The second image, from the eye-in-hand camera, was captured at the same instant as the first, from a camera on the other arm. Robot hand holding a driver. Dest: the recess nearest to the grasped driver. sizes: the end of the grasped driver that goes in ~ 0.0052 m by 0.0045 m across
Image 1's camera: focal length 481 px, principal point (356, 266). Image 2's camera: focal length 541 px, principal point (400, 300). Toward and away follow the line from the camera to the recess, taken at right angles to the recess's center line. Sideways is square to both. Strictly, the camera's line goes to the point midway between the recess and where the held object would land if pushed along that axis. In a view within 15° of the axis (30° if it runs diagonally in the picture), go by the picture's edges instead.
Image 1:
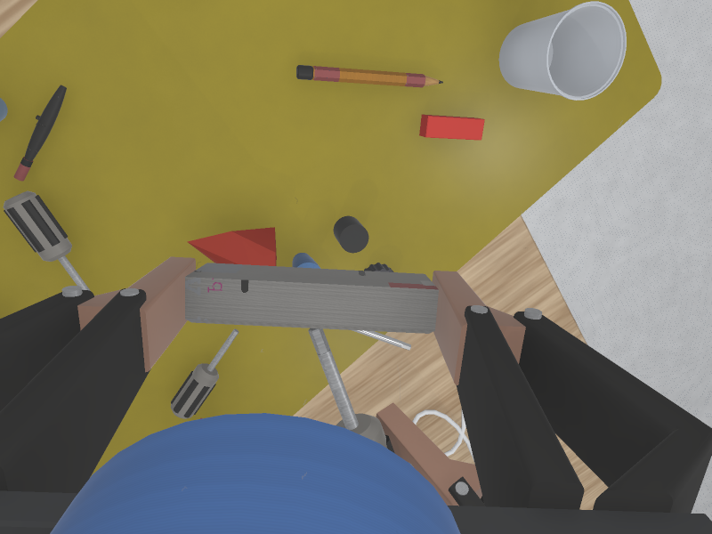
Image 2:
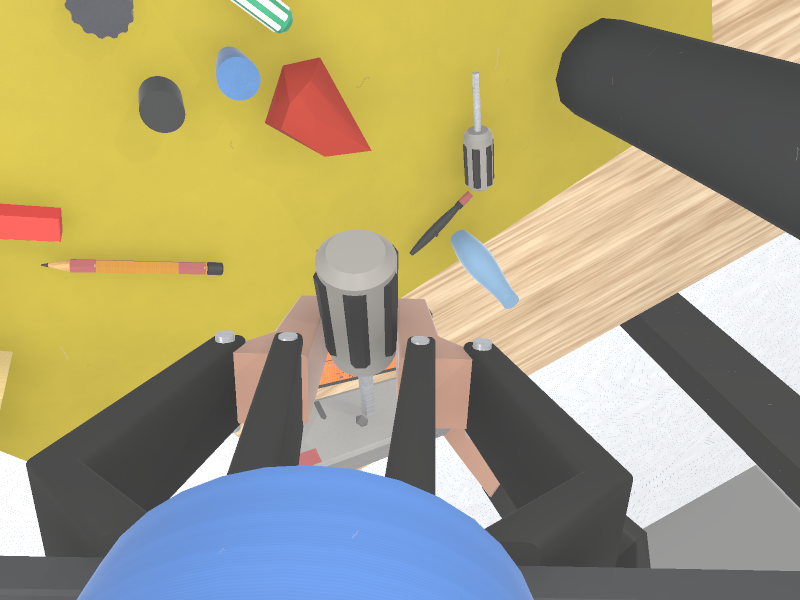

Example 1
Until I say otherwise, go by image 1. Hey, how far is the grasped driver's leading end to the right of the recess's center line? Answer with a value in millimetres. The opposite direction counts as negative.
-2.5
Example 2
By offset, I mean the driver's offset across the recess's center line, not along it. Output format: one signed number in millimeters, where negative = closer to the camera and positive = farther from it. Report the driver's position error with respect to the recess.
1.6
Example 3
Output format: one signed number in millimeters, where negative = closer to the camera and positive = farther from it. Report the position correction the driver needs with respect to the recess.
-1.6
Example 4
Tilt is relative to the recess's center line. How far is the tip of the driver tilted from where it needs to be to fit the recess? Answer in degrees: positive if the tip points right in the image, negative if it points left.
-22°
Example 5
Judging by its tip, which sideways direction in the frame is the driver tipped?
Left
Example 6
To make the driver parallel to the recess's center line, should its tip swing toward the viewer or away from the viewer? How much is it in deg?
3 deg away
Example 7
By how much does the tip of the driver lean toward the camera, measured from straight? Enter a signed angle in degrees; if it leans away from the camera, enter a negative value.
3°
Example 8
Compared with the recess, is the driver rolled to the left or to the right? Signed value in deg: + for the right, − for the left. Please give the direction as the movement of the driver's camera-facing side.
8
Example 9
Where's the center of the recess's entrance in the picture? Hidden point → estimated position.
(321, 320)
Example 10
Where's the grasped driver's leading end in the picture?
(314, 327)
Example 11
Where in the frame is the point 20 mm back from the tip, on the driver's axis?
(332, 374)
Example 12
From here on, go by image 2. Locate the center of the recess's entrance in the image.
(361, 420)
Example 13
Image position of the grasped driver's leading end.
(368, 411)
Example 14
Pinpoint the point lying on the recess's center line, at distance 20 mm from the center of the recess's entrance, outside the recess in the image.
(379, 392)
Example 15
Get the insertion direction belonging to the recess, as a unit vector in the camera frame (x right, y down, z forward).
[-0.37, 0.67, 0.65]
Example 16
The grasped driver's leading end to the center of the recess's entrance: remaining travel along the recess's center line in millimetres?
3.3 mm
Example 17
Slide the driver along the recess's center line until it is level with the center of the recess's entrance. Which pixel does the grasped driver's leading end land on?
(365, 415)
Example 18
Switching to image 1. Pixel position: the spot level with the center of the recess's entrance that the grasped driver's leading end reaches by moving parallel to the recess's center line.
(314, 318)
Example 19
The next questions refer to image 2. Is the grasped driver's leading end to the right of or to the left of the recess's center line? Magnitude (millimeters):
0.3 mm right
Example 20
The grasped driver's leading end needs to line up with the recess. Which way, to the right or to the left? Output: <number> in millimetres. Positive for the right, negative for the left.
-0.3
